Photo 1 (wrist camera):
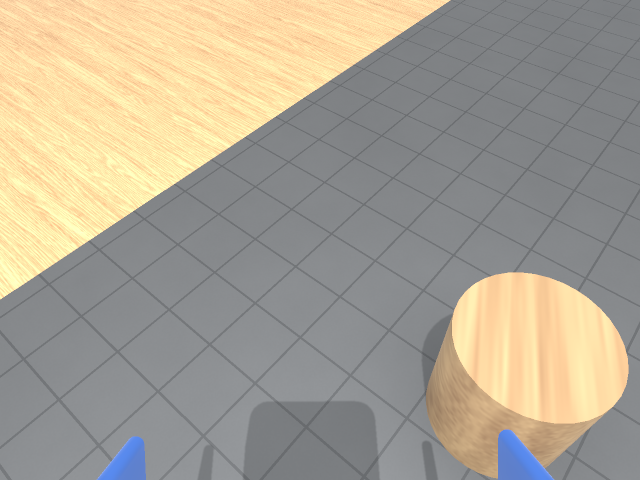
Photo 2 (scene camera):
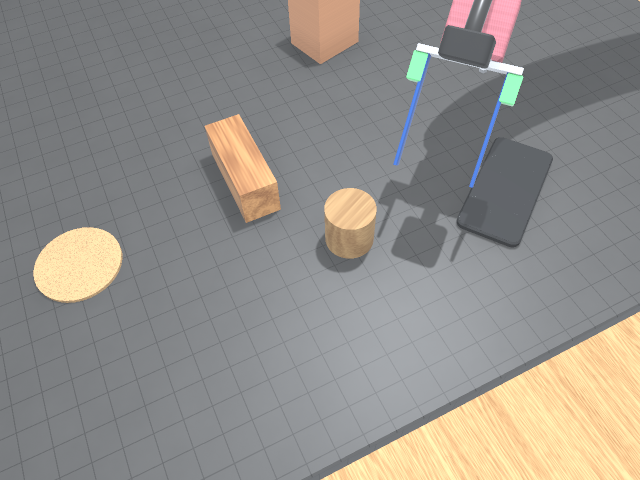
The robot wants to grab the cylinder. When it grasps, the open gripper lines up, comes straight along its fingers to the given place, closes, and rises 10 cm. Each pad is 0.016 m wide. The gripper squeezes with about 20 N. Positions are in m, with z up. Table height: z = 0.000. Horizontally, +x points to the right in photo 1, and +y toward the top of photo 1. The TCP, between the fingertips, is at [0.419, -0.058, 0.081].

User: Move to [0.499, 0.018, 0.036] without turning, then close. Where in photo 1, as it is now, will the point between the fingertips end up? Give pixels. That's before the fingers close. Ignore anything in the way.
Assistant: [539, 285]

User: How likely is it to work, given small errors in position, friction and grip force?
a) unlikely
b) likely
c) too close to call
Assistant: a

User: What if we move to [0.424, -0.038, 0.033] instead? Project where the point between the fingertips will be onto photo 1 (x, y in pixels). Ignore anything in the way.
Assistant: [340, 447]

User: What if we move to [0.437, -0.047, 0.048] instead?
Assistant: [390, 462]
